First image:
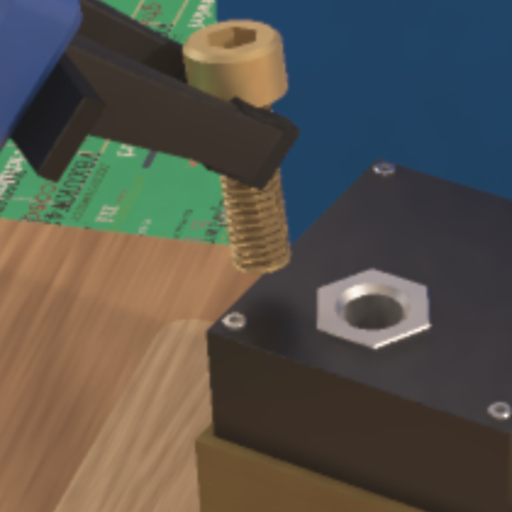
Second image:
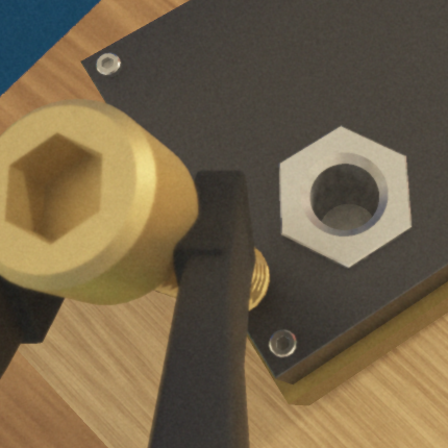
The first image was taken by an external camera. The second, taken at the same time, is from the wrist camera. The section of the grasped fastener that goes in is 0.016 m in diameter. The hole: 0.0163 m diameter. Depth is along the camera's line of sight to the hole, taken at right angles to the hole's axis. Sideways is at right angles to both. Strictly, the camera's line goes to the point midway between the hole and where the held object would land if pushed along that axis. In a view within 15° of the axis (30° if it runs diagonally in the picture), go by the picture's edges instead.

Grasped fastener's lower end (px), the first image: (261, 260)
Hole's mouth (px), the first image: (373, 306)
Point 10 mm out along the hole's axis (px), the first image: (372, 276)
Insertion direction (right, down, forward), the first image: [-0.07, 0.79, 0.61]
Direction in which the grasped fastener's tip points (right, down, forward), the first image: [0.02, 0.86, 0.50]
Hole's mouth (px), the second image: (344, 193)
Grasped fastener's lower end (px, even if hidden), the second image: (234, 278)
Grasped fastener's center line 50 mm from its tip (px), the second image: (115, 218)
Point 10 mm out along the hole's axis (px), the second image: (342, 179)
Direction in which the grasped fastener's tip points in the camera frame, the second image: [0.16, 0.24, 0.96]
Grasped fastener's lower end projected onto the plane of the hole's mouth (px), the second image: (241, 285)
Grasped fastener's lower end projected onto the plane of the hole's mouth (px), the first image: (263, 283)
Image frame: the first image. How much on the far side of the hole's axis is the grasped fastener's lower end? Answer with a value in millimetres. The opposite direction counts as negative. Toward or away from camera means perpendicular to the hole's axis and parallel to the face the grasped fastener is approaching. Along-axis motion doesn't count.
+11.6
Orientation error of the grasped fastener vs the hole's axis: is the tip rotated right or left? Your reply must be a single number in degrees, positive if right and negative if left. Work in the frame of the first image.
+4
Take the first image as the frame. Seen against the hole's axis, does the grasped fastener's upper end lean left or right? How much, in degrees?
Left, 4°
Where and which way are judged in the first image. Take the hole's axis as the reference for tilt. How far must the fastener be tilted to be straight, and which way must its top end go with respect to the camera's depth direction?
8 degrees, top end toward the camera
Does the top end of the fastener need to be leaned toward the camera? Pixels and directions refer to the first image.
Yes
